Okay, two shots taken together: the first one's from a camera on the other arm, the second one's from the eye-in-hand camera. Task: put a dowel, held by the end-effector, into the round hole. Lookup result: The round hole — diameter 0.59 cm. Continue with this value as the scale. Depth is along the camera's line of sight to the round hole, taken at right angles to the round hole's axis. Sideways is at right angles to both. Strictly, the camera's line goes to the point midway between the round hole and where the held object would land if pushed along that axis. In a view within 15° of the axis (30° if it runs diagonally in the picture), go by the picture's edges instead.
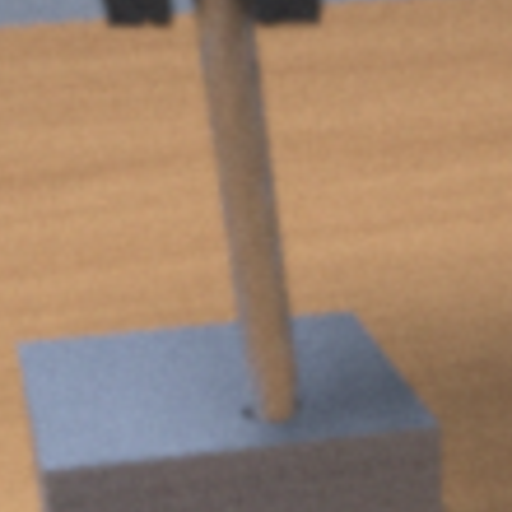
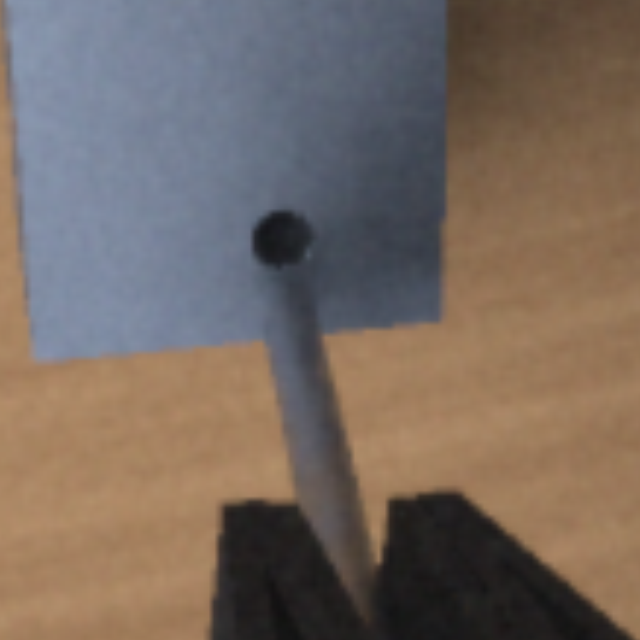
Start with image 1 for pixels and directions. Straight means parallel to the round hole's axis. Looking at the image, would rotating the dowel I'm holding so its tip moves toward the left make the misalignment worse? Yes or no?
No

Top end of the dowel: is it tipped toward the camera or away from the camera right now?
toward

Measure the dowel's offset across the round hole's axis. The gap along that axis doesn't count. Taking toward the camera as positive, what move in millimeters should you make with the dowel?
-5.5 mm

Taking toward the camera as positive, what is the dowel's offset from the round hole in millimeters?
5.5 mm

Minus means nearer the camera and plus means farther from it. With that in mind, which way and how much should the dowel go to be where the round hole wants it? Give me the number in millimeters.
+5.5 mm

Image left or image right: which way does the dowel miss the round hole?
Image right
